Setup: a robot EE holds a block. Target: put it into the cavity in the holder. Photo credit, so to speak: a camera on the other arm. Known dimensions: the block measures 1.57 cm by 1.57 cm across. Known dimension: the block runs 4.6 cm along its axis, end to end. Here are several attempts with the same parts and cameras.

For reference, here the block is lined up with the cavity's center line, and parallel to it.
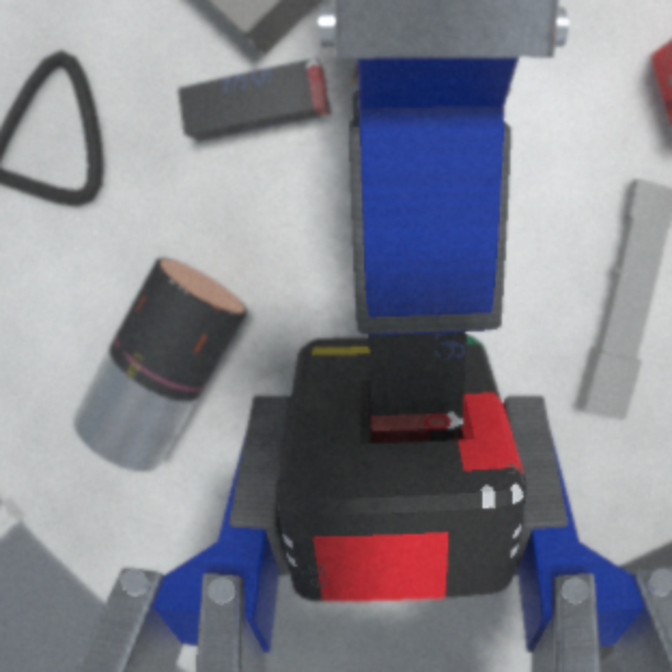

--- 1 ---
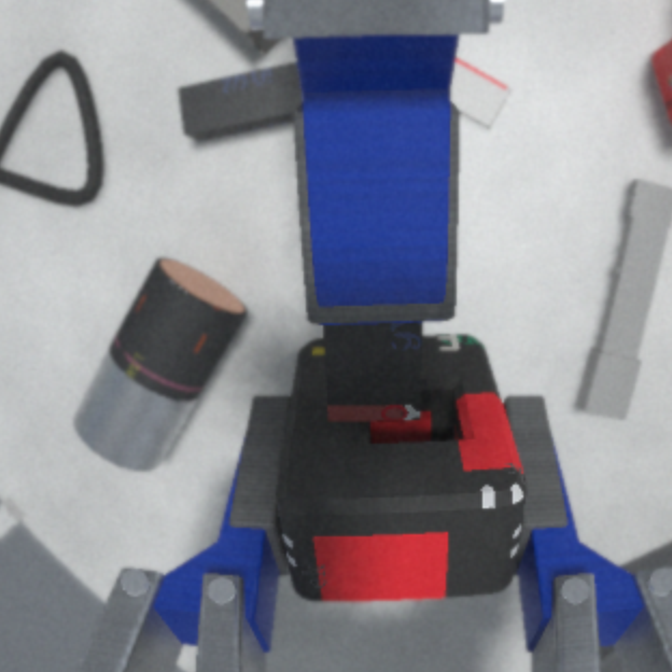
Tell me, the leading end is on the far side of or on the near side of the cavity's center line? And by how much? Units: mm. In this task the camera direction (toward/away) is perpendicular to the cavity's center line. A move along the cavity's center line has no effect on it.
near side, 0.2 mm
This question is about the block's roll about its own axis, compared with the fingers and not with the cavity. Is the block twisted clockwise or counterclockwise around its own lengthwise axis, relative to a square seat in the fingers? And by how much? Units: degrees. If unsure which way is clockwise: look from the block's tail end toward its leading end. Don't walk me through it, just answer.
0 degrees
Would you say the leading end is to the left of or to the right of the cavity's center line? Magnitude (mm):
left, 7.4 mm
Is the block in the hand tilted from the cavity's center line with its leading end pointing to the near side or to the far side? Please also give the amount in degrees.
far side, 1 degree
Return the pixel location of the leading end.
[373, 395]

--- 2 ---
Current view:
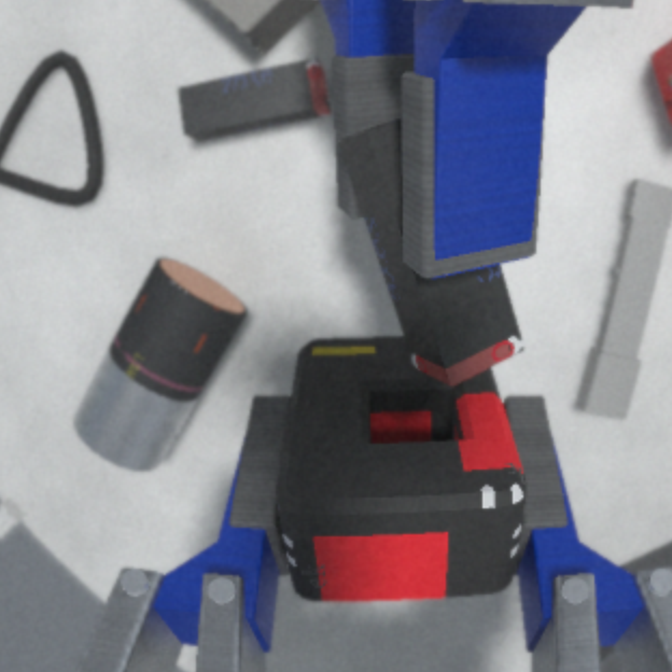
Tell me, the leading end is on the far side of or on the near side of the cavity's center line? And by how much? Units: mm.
far side, 5.3 mm
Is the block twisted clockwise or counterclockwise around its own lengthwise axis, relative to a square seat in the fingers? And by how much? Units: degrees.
counterclockwise, 2 degrees
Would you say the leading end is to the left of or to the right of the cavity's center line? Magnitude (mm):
right, 9.8 mm
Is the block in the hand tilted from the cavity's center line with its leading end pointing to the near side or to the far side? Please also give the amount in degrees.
near side, 11 degrees
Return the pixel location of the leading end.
[468, 360]

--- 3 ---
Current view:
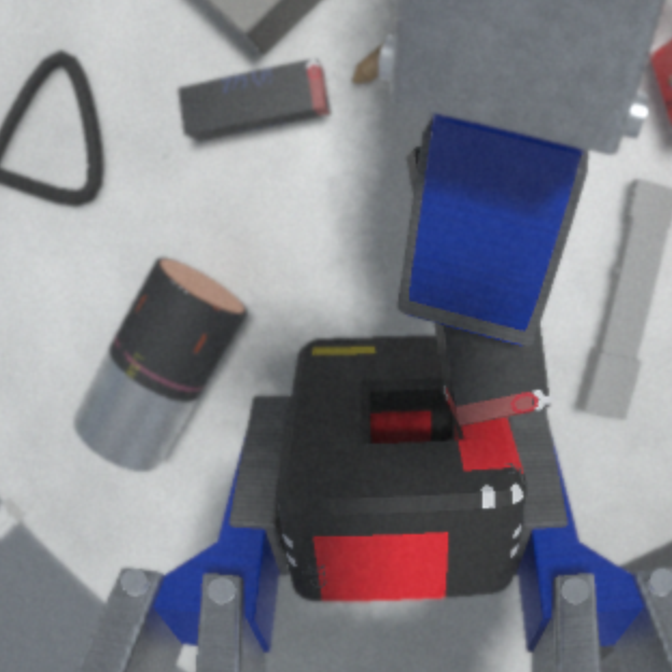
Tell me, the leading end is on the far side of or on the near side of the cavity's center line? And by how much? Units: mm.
near side, 3.6 mm
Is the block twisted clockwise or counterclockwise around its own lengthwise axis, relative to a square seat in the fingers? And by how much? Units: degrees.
counterclockwise, 26 degrees
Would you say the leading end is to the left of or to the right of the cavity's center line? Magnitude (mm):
right, 14.6 mm
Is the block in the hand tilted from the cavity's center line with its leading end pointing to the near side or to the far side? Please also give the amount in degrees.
near side, 17 degrees
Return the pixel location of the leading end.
[495, 404]

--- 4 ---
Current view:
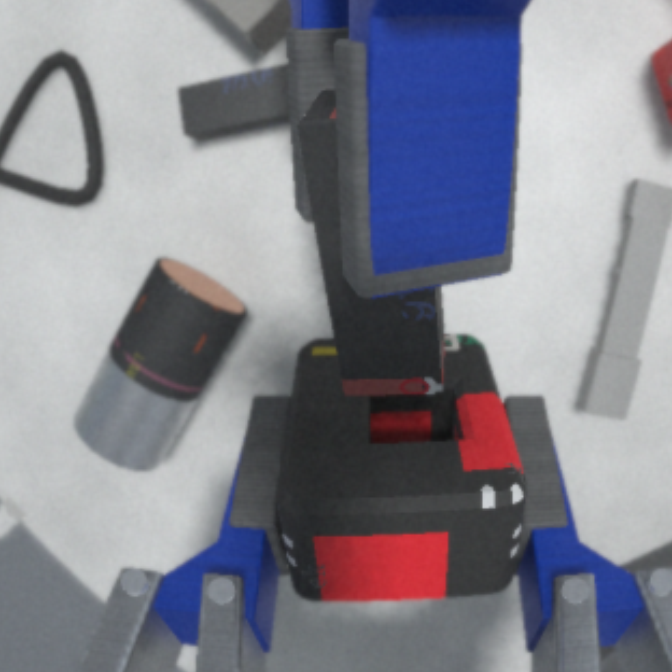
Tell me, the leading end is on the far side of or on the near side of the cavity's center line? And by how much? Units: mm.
near side, 5.0 mm
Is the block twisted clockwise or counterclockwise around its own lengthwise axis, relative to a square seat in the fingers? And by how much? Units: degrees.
clockwise, 26 degrees
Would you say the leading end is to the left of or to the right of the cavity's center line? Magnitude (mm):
left, 2.9 mm
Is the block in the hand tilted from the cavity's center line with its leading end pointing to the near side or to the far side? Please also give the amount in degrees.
far side, 6 degrees
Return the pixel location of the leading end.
[397, 365]

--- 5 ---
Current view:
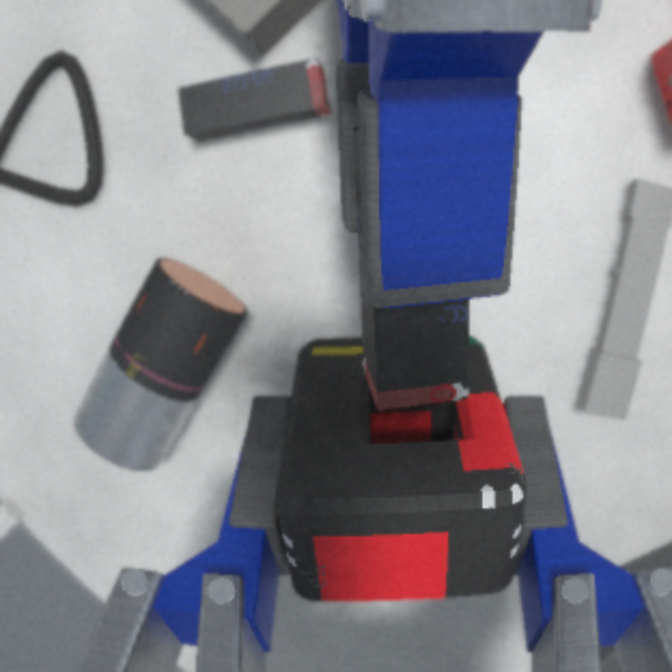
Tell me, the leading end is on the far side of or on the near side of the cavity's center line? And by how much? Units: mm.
near side, 0.2 mm
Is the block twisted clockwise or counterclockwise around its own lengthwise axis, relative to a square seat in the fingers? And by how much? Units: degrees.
0 degrees
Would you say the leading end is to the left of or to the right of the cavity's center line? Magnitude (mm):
left, 0.2 mm
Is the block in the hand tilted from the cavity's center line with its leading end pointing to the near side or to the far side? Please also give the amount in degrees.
near side, 6 degrees
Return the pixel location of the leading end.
[413, 385]

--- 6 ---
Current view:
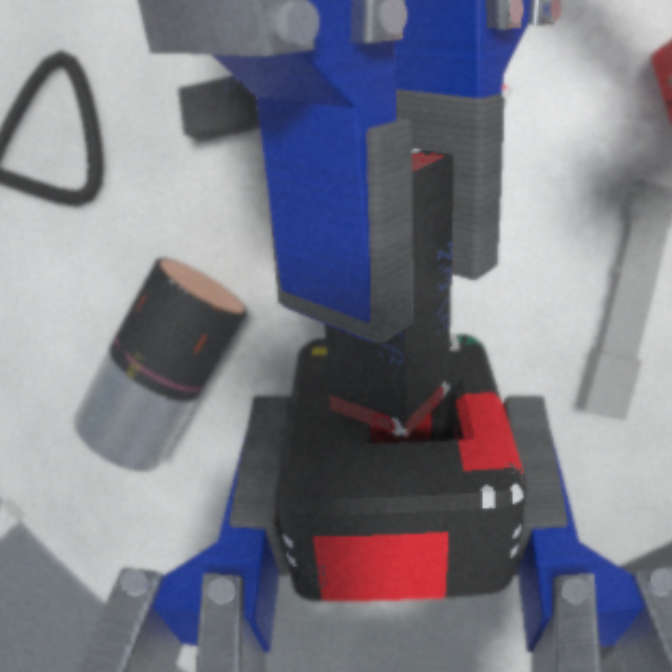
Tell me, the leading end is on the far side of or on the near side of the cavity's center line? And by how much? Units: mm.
near side, 0.1 mm
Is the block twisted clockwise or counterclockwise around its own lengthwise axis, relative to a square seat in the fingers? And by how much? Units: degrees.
counterclockwise, 6 degrees
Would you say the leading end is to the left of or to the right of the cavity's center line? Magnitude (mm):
left, 4.3 mm
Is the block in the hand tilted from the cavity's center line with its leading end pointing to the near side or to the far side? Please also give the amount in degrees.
0 degrees
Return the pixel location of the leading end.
[390, 402]
